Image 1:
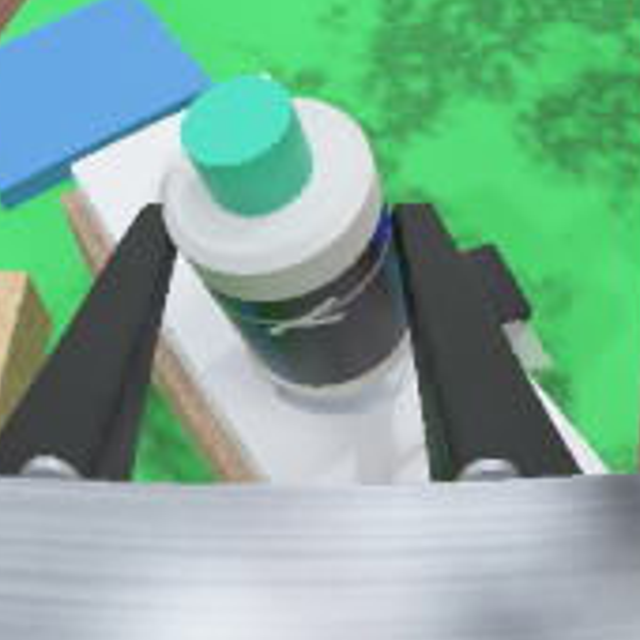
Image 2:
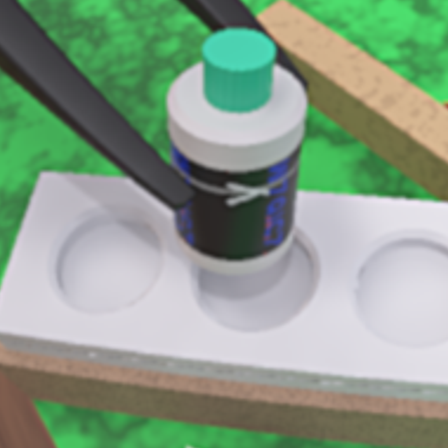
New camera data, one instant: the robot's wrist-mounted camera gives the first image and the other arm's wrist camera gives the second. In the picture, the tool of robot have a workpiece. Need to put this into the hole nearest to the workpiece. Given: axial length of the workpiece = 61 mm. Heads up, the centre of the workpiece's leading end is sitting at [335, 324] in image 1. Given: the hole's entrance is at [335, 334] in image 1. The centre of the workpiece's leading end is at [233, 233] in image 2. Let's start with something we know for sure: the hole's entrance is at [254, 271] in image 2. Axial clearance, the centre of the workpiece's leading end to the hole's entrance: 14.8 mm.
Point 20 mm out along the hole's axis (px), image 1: [338, 284]
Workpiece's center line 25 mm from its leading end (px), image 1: [302, 256]
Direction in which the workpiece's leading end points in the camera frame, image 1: [0.25, 0.53, 0.81]
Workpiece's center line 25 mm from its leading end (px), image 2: [235, 166]
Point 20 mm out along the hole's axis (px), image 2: [245, 236]
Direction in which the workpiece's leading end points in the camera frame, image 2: [-0.13, 0.67, 0.73]
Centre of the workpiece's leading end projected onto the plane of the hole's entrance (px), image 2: [241, 258]
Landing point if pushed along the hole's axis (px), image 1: [333, 358]
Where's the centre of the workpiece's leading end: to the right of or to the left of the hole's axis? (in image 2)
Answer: Left
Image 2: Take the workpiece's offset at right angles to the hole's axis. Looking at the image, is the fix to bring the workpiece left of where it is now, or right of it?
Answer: The fix is to bring it right.
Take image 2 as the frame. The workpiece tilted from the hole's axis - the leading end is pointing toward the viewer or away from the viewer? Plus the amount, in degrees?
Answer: 9° toward
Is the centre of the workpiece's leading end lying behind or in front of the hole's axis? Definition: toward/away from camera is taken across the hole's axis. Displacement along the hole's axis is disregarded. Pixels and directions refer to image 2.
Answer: Behind
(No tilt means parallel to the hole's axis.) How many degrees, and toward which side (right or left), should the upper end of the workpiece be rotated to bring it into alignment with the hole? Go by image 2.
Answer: 11° to the left
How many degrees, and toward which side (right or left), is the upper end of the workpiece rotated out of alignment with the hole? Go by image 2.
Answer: 11° to the right
